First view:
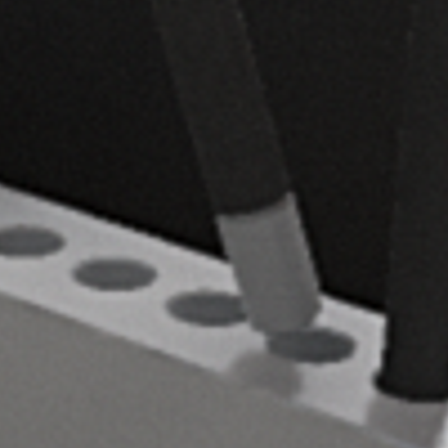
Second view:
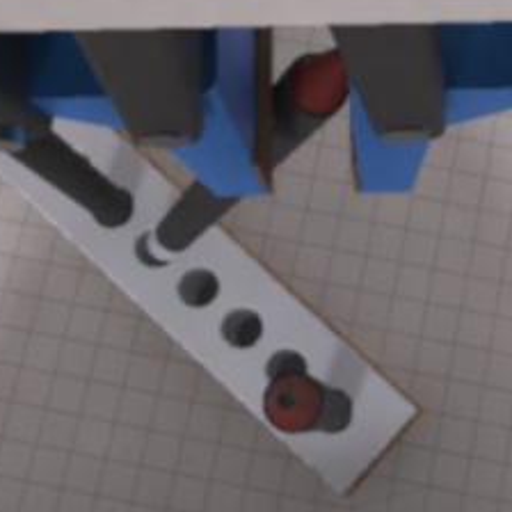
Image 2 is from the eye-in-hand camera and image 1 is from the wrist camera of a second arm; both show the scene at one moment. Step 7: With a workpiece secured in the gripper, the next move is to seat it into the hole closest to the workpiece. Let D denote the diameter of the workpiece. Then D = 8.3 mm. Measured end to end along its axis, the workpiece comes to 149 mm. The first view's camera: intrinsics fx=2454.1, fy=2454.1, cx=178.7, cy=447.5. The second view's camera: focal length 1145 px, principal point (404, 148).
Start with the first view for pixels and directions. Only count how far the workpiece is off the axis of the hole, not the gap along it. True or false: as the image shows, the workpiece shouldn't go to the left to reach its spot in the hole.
True

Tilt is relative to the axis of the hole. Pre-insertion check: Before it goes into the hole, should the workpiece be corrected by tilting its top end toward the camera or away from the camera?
Its top end should be tilted 3° away from the camera.

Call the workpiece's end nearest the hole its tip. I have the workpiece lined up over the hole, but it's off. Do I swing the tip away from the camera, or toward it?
Toward the camera.

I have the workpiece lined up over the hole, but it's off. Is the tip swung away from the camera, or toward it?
Away from the camera.

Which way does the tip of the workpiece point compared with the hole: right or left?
Right

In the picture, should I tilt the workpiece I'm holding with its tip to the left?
Yes

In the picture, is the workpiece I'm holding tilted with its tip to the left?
No
